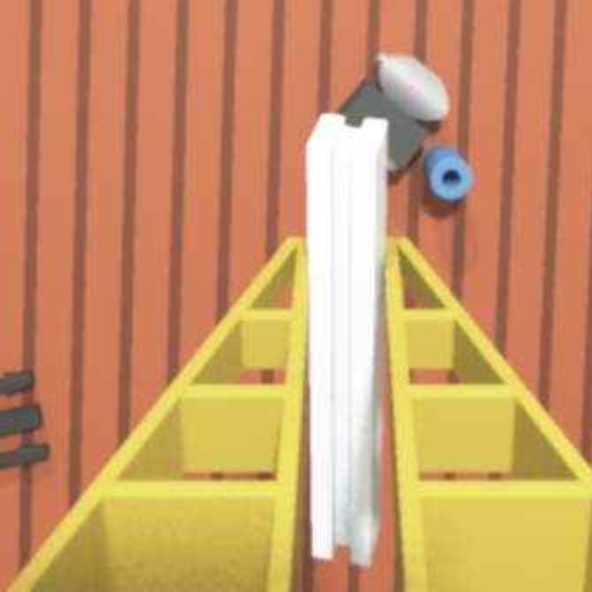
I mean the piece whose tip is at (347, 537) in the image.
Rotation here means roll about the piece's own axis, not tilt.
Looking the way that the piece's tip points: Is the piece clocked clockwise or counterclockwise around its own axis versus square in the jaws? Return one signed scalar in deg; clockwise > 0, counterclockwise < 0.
+12

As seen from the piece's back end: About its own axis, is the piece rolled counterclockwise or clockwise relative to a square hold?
clockwise

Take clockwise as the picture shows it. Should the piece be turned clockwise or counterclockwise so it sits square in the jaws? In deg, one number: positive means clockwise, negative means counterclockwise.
-12
